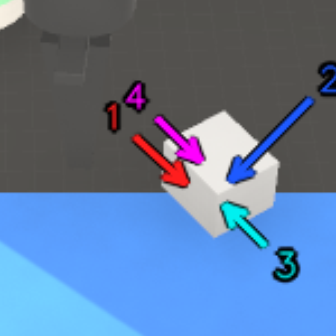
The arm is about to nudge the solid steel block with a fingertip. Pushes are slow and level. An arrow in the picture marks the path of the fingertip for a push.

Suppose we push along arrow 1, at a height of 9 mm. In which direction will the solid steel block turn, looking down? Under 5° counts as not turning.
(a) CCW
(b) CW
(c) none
a
